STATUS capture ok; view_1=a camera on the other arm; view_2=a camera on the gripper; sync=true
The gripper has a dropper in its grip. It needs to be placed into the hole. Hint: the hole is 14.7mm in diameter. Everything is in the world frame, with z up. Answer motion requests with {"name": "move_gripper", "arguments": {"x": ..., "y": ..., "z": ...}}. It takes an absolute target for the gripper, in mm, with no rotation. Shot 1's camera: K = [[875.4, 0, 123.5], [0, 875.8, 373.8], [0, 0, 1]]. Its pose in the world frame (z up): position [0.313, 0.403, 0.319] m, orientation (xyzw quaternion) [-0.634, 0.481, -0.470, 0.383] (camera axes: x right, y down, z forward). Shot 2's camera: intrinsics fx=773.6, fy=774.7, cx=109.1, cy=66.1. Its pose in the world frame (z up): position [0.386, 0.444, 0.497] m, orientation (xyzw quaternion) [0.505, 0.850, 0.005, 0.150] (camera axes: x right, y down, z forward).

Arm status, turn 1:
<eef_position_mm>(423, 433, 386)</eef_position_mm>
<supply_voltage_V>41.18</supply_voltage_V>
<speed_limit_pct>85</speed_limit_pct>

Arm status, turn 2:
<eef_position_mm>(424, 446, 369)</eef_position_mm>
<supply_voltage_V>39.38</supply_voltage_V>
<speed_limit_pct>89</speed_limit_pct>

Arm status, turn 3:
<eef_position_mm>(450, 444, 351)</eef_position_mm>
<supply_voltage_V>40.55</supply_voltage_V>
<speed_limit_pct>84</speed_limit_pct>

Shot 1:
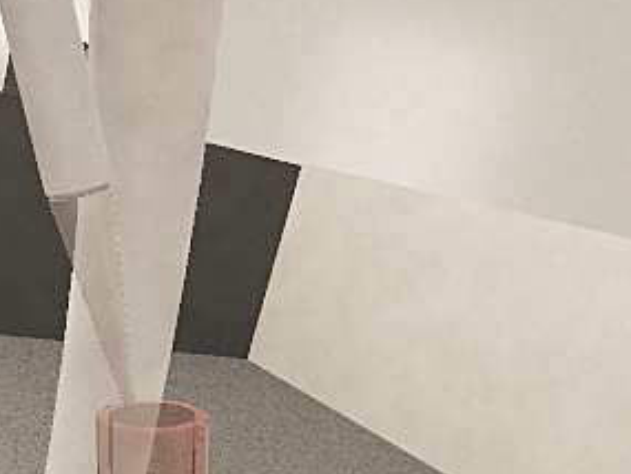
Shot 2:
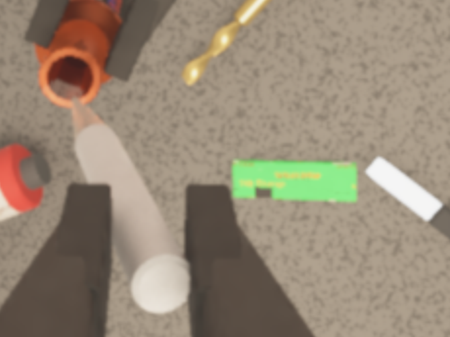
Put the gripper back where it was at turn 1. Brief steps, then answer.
Now at (450, 444, 351)
Move by (-27, -11, 35)
x: 450 - 27 = 423
y: 444 - 11 = 433
z: 351 + 35 = 386
=> {"name": "move_gripper", "arguments": {"x": 423, "y": 433, "z": 386}}
